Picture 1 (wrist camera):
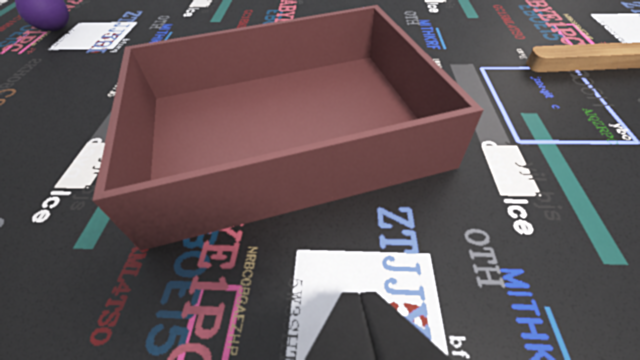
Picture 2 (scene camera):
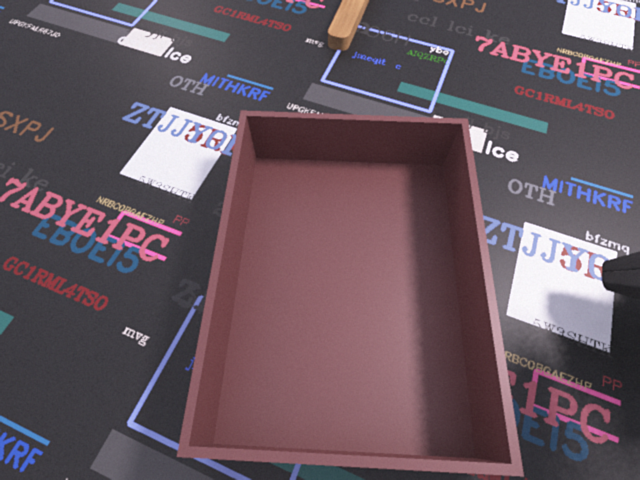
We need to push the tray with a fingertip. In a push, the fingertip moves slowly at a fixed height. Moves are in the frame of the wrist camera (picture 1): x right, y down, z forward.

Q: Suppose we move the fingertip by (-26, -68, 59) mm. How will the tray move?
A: It slides along with almost no turn.

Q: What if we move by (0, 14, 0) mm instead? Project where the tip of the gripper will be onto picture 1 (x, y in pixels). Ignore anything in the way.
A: (359, 338)

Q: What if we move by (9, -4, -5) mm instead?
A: (385, 295)
